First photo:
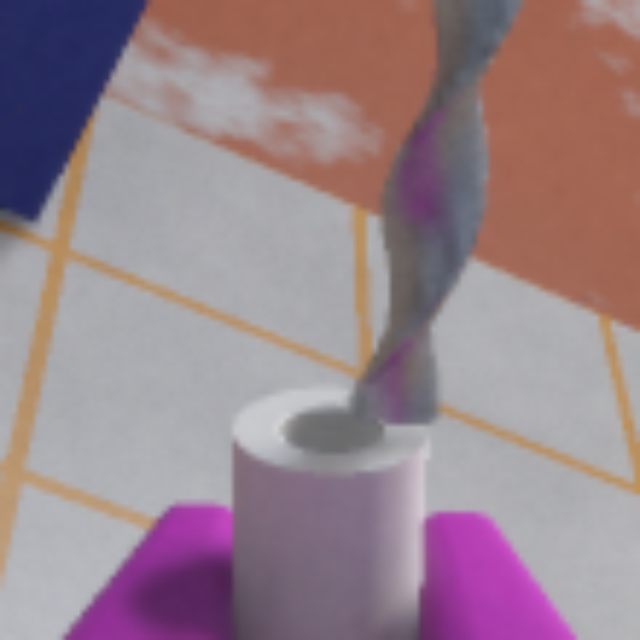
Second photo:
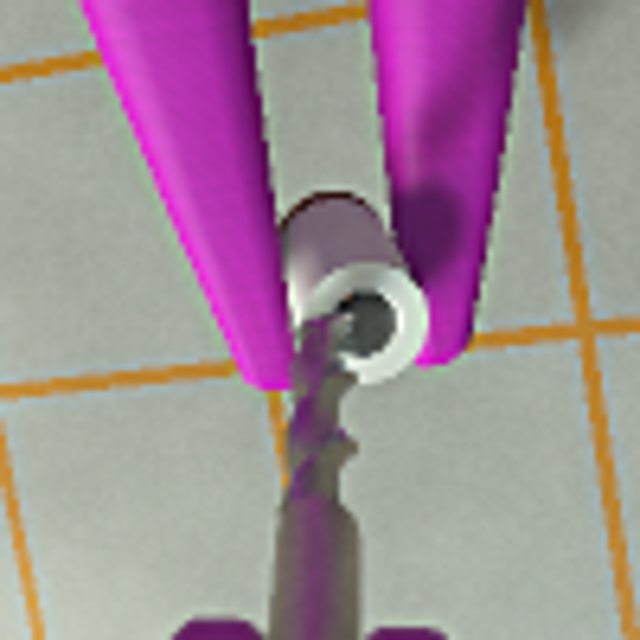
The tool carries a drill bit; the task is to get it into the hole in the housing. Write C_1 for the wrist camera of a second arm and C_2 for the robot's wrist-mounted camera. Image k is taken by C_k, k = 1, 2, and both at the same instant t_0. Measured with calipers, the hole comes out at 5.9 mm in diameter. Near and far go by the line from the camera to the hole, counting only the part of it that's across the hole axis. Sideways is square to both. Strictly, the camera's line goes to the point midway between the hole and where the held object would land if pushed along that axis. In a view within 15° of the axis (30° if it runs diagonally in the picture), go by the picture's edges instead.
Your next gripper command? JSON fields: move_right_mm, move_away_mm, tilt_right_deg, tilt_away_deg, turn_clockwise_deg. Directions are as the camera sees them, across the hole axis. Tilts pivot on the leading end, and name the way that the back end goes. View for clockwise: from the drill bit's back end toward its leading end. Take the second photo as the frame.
{"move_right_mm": 3.1, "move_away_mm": 1.6, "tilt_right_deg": 7, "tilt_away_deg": 3, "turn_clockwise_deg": 0}
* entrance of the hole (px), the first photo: (330, 428)
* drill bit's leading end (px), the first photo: (391, 413)
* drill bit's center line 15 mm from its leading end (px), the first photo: (439, 168)
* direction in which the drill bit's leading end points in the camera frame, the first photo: [-0.16, 0.90, 0.40]
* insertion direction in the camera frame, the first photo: [-0.02, 0.93, 0.38]
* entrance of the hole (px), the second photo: (364, 323)
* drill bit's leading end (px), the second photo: (327, 327)
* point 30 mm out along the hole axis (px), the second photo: (423, 459)
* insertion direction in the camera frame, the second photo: [-0.11, -0.37, 0.92]
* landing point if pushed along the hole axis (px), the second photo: (325, 321)
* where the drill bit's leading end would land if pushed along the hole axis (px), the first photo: (390, 436)
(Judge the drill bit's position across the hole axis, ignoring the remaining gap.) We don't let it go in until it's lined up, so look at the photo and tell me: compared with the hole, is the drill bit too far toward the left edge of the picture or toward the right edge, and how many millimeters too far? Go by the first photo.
Toward the right edge, 3.5 mm
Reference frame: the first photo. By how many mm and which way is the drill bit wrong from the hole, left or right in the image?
3.5 mm right
